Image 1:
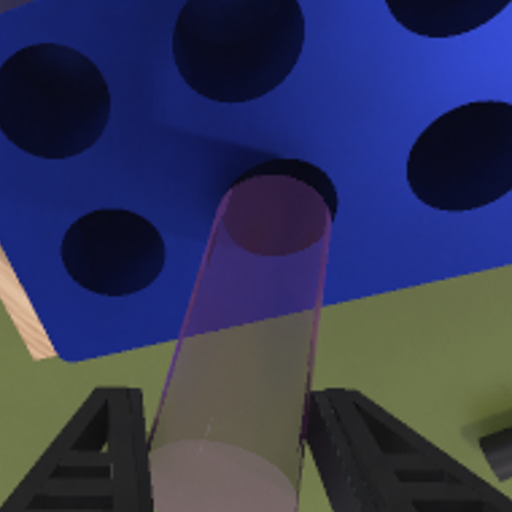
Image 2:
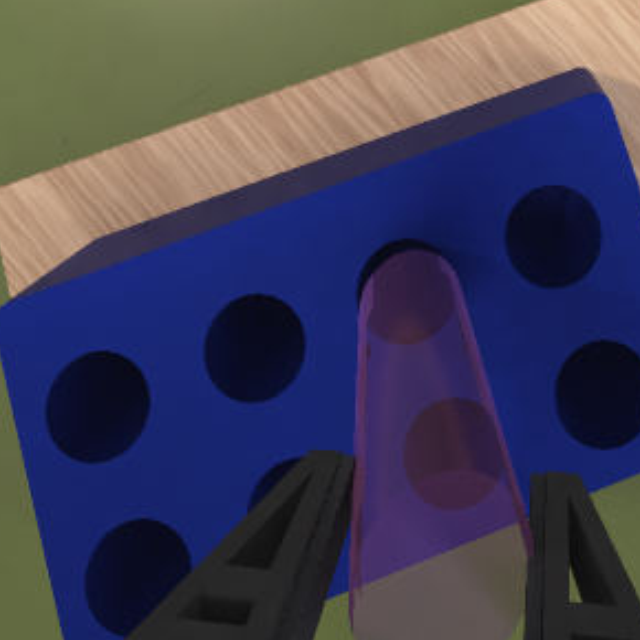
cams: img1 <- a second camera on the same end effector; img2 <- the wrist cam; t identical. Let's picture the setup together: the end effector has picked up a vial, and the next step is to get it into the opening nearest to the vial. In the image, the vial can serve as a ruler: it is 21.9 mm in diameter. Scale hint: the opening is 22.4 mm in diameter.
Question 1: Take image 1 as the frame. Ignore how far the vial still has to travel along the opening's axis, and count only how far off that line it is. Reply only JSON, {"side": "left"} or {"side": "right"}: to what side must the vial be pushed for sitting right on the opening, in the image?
{"side": "right"}

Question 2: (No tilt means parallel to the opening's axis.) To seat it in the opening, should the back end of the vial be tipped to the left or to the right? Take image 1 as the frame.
right
